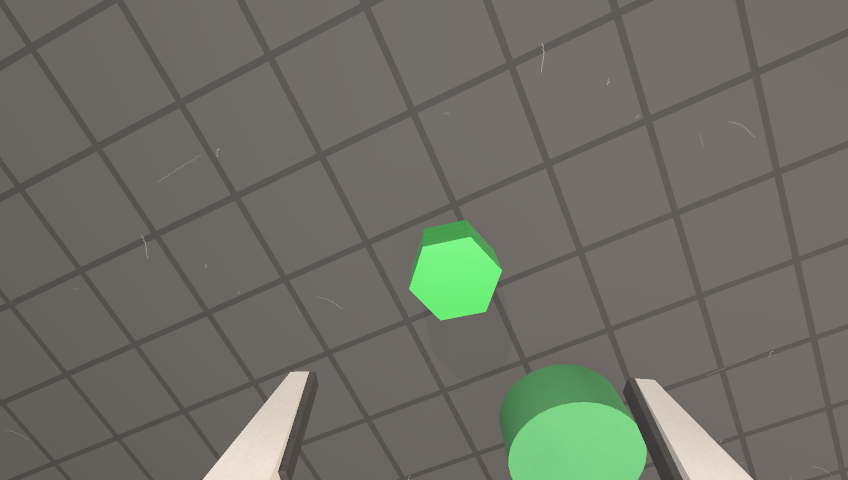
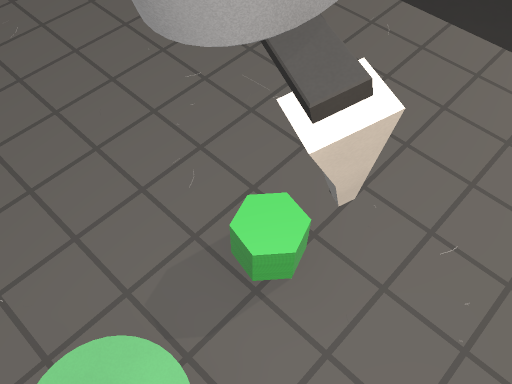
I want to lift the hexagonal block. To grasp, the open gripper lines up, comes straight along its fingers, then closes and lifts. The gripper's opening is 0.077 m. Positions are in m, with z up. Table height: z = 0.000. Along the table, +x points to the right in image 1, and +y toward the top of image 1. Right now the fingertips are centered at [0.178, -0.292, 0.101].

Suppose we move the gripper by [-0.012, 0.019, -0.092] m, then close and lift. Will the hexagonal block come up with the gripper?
No.

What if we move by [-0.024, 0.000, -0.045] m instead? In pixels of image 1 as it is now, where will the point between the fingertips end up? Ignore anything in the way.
[390, 302]

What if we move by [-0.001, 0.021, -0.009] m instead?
[464, 288]

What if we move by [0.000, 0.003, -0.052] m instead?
[460, 286]

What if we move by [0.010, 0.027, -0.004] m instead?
[514, 274]
